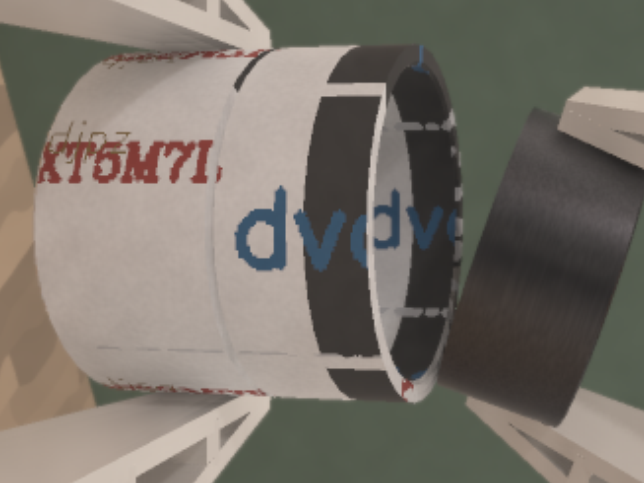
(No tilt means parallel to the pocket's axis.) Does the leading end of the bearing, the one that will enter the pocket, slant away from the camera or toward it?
toward

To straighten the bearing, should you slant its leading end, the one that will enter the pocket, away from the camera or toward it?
away

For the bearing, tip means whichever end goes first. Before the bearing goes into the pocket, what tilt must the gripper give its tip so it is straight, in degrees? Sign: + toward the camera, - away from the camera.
-8°

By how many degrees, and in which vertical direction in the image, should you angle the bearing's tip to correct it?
19° down

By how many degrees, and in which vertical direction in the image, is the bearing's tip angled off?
19° up

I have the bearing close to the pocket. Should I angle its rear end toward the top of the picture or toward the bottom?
Top

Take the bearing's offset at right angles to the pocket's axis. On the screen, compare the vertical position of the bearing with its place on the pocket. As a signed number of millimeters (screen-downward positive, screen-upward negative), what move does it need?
-2.9 mm

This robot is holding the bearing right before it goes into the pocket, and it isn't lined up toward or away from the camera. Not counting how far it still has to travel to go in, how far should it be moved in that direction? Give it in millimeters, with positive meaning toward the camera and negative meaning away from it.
+7.5 mm

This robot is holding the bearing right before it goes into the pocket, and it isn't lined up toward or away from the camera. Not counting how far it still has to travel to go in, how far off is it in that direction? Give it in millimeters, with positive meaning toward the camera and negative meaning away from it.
-7.5 mm

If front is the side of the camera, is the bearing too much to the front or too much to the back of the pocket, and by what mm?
Too much to the back, 7.5 mm.
